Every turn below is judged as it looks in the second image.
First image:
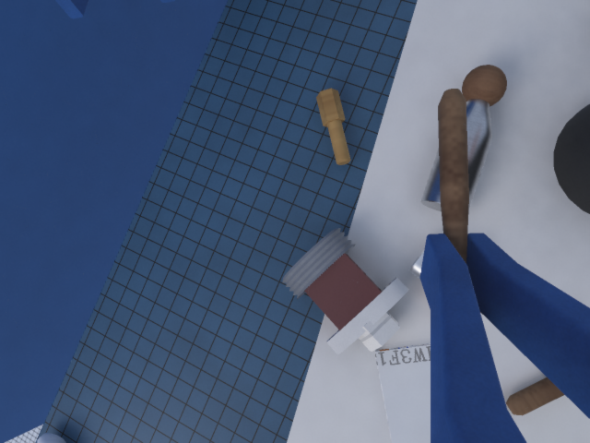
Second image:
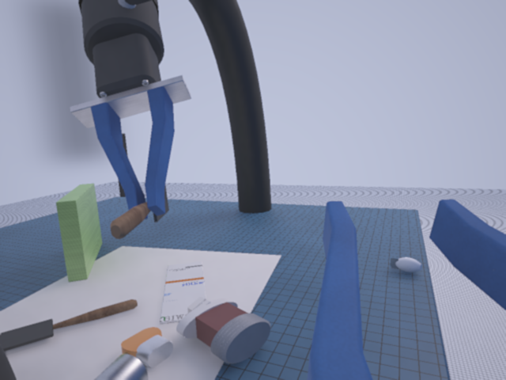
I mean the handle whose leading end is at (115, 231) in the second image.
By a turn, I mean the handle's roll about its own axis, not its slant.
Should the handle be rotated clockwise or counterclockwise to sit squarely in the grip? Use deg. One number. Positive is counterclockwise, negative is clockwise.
10.2
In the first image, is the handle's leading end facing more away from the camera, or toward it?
away
